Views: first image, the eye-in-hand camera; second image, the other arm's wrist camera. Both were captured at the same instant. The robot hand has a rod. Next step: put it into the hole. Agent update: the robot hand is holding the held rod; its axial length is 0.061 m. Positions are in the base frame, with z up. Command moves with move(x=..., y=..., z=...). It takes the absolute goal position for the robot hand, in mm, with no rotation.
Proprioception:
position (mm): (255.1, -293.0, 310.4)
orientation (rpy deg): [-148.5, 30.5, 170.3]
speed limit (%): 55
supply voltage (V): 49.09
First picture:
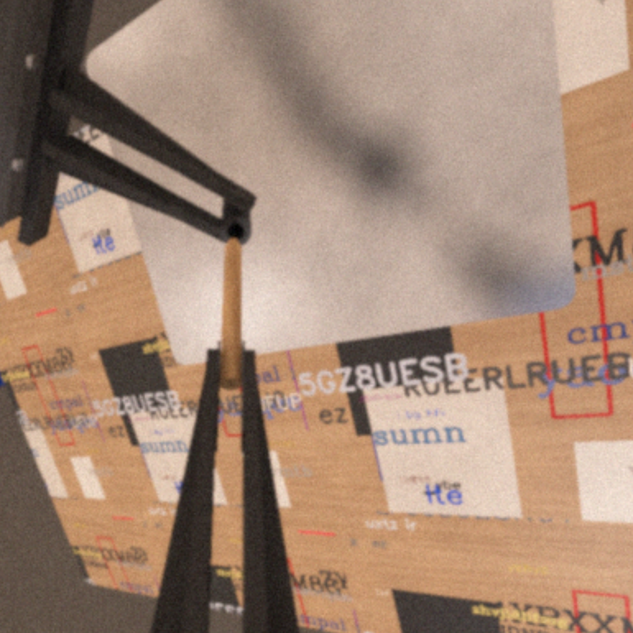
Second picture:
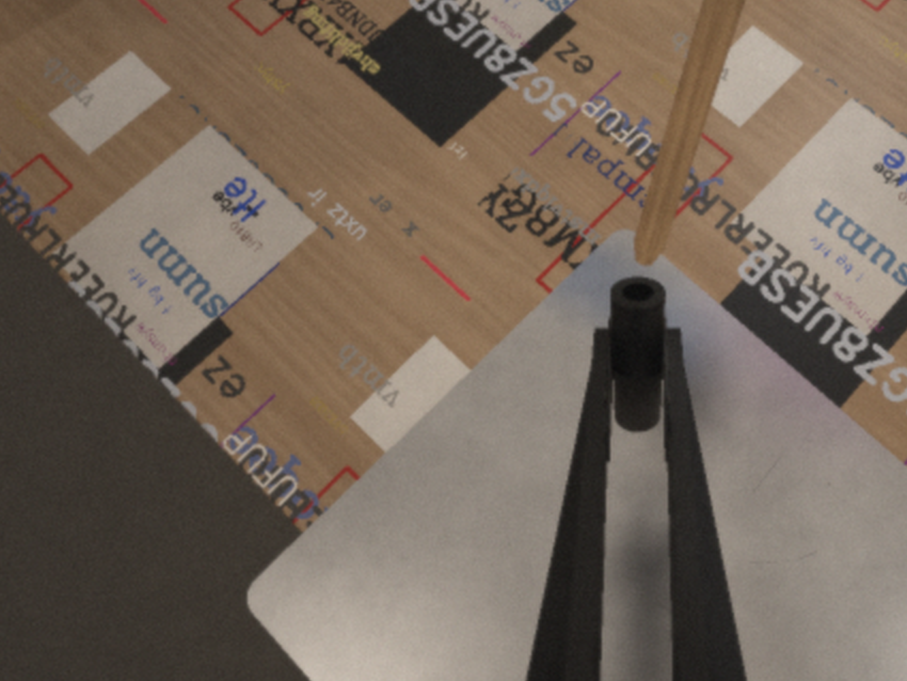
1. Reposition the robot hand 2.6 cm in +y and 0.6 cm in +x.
move(x=261.1, y=-267.0, z=310.4)
